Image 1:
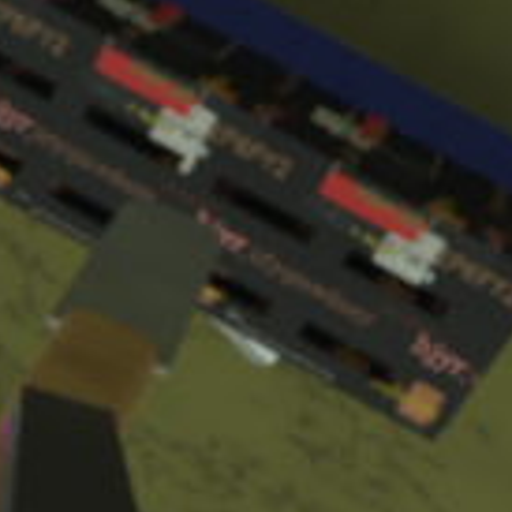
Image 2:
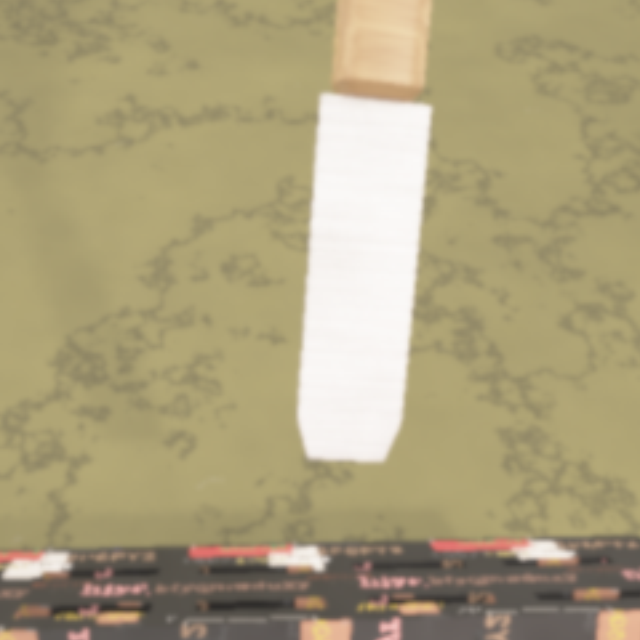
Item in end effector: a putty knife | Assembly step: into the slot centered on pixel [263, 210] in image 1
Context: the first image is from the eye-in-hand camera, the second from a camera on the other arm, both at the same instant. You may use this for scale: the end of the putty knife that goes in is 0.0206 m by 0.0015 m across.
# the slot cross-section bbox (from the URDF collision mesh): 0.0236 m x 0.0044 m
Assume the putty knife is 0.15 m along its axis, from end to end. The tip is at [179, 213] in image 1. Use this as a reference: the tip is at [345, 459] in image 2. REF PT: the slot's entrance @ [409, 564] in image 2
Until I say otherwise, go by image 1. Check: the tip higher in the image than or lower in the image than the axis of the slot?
Higher

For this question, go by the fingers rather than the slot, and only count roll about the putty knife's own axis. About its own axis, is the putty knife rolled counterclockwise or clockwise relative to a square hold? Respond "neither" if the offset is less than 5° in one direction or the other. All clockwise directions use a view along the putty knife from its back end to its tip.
neither

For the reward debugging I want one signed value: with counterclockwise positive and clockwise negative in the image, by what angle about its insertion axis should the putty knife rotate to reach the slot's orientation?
-4°

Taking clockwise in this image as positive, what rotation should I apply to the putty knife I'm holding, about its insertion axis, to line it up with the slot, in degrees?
+4°

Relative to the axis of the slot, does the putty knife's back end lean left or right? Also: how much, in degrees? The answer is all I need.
5° right

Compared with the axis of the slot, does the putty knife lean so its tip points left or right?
Left

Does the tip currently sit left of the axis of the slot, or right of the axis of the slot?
Left

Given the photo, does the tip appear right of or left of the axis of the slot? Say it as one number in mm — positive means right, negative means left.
-12.8
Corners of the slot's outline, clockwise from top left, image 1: [219, 174], [317, 229], [307, 246], [210, 192]
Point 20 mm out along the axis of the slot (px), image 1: [243, 241]
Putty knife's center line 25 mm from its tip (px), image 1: [156, 255]
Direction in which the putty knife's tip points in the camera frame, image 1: [0.26, -0.46, 0.85]
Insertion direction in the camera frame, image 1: [0.34, -0.45, 0.83]
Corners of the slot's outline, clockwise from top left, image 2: [351, 562], [461, 560], [467, 567], [354, 570]
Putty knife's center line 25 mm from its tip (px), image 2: [356, 333]
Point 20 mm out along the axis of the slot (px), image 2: [412, 471]
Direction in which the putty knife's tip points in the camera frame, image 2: [-0.07, 0.98, 0.19]
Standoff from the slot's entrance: 22.9 mm
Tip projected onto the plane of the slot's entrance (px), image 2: [344, 567]
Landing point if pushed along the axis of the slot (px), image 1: [206, 180]

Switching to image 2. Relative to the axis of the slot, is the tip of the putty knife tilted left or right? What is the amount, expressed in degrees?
4° left

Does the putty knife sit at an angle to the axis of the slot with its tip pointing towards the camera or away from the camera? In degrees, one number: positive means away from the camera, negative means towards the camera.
-3

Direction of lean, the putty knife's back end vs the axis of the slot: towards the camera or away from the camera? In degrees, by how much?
3° away
